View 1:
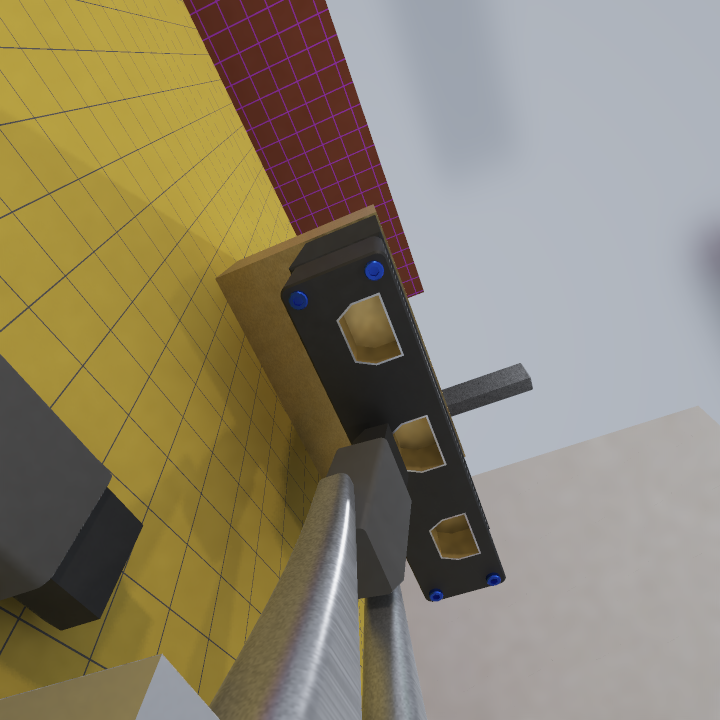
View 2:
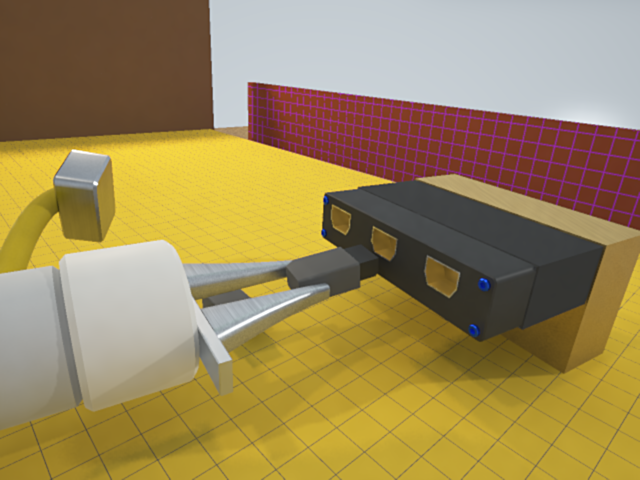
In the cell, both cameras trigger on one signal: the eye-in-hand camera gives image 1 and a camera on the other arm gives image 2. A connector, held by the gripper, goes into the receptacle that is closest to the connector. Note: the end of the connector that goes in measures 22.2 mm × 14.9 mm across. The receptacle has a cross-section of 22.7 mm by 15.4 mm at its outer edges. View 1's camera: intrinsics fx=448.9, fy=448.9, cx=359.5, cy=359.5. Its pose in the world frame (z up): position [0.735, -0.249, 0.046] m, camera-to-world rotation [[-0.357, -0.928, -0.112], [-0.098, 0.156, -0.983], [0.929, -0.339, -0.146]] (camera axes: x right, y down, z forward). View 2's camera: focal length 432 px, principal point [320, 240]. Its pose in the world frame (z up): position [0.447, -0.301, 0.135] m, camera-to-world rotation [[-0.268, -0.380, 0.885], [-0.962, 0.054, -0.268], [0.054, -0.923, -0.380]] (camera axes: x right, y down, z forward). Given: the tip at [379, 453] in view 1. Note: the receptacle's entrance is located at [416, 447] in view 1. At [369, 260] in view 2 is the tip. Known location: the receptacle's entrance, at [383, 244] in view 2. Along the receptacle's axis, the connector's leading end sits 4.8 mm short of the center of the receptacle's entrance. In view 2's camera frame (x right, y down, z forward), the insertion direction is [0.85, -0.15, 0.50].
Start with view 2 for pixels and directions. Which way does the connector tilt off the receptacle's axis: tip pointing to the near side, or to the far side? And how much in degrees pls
near side, 9.6°
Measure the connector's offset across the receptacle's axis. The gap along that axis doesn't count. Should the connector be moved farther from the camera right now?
No
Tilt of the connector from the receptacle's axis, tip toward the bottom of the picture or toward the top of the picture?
up
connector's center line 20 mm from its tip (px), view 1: [371, 486]
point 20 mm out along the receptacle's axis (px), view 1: [422, 481]
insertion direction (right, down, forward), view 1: [0.00, -0.40, 0.92]
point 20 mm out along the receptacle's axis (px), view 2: [357, 250]
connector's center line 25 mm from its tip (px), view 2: [335, 271]
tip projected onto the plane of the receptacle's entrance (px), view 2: [375, 259]
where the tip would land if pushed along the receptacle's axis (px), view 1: [379, 446]
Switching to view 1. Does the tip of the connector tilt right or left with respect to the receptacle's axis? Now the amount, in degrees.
right, 9.1°
